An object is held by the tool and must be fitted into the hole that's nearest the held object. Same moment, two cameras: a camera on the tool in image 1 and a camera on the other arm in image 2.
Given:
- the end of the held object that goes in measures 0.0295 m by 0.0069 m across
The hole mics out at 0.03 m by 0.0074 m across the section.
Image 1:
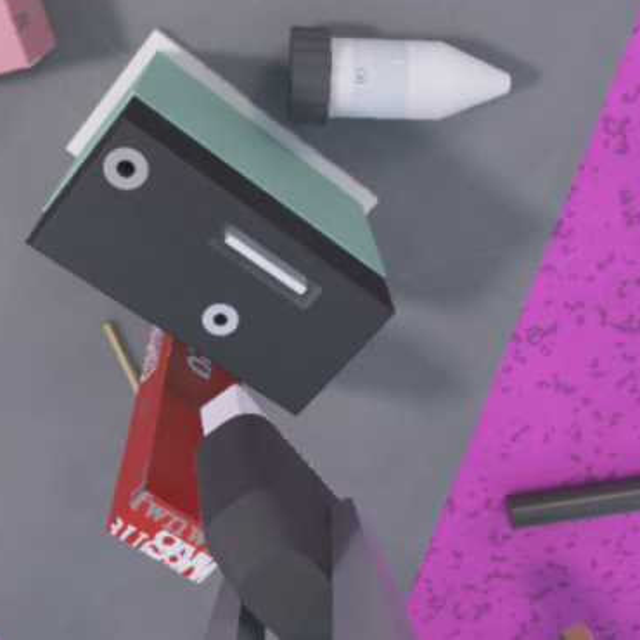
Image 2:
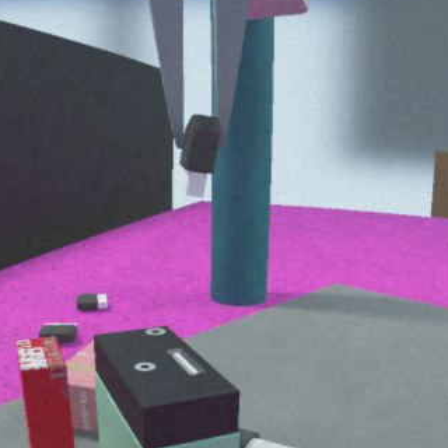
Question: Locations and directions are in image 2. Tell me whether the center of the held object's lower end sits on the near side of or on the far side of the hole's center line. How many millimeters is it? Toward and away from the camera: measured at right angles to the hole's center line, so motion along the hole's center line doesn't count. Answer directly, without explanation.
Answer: Far side, 3.5 mm
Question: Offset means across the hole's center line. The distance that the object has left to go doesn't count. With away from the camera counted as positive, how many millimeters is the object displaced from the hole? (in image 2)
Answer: 3.5 mm
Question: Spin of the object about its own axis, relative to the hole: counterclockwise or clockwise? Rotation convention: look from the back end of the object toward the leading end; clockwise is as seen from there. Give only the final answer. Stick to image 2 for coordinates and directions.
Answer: Clockwise
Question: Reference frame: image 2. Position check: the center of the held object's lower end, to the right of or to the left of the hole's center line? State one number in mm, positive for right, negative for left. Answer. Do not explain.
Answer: 2.0
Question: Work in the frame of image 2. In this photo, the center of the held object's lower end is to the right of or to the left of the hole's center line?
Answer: Right
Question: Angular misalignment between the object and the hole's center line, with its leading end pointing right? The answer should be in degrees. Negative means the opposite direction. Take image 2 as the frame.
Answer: -9.1
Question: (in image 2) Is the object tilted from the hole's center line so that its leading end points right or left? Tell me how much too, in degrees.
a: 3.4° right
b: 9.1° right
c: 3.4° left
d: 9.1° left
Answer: d
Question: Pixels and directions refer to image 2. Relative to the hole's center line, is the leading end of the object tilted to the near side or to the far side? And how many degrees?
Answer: Far side, 1.0°
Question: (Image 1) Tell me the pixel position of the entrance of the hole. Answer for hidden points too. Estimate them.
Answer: (266, 267)
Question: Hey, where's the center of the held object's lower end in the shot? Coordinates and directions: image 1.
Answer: (274, 458)
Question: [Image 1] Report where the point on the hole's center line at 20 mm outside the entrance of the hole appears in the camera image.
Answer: (268, 308)
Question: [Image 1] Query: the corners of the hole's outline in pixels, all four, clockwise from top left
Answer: (226, 221), (323, 289), (304, 310), (207, 243)
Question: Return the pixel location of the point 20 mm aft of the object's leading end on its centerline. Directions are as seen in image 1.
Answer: (300, 552)
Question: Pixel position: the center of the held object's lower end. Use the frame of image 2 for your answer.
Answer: (191, 192)
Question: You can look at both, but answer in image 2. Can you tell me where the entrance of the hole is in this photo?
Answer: (185, 360)
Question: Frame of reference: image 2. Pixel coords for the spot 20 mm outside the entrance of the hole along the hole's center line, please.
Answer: (185, 317)
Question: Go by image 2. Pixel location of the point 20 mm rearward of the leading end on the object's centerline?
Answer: (199, 144)
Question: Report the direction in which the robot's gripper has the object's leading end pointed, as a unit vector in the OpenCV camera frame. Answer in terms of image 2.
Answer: [-0.18, 0.94, 0.31]
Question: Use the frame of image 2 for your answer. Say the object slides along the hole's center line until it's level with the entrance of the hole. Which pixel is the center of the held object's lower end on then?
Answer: (190, 357)
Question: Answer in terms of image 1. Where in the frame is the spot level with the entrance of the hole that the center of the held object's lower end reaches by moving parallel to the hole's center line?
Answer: (266, 251)
